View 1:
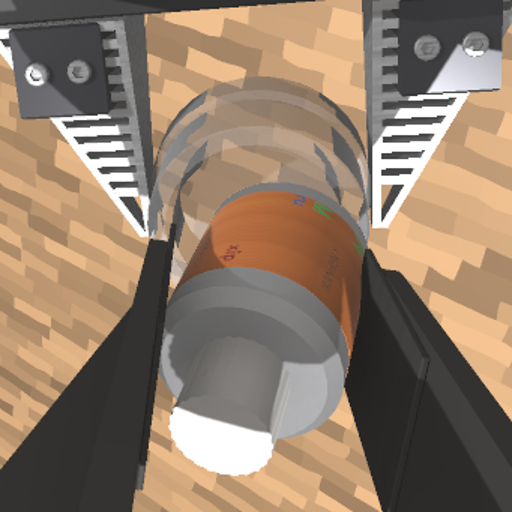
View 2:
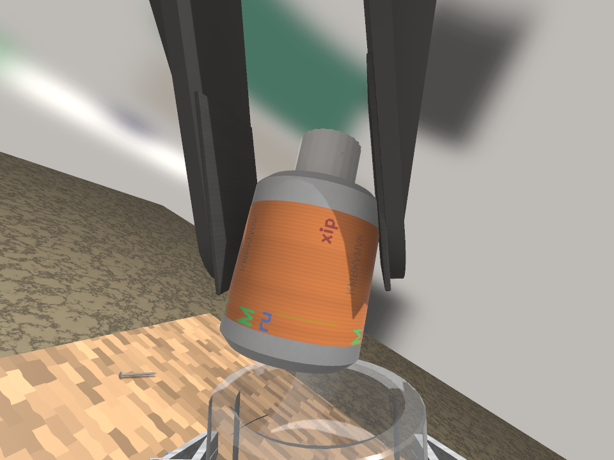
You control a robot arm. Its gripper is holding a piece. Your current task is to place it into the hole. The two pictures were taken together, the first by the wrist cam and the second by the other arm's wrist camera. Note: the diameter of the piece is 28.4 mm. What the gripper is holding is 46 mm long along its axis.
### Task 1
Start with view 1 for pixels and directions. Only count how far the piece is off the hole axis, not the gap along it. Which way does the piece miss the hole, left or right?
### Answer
right
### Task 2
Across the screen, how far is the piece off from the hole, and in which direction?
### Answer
5.8 mm to the right
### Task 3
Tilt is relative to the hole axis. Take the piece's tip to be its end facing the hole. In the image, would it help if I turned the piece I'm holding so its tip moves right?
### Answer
No
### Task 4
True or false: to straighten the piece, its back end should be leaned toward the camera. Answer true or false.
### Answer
true
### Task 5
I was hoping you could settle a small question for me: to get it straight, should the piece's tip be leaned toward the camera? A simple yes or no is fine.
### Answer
No
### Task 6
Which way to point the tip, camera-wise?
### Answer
Away from the camera.
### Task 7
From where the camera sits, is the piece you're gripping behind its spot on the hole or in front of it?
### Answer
In front
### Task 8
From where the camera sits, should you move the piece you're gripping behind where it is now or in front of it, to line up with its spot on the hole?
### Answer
Behind
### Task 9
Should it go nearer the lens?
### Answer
No
